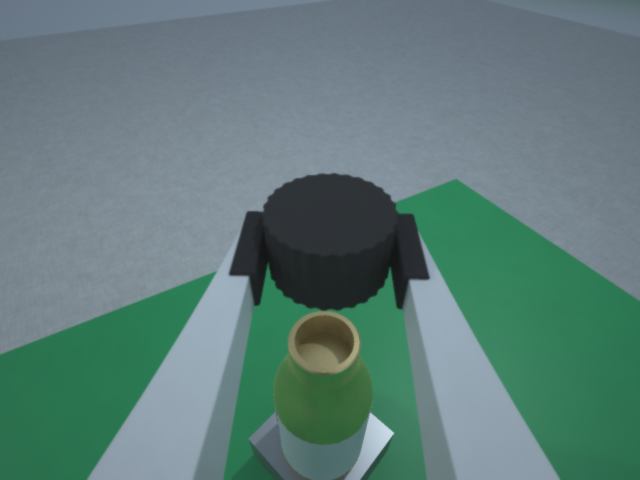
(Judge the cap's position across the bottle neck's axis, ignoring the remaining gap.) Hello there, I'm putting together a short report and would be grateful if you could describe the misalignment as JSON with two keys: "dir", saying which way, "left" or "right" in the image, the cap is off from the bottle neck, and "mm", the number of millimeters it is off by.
{"dir": "right", "mm": 0.8}

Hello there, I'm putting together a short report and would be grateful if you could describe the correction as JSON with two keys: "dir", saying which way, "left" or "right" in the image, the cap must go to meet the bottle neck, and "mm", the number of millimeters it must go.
{"dir": "left", "mm": 0.8}

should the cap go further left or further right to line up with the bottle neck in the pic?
further left

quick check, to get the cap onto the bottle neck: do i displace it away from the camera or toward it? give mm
away from the camera, 5.5 mm
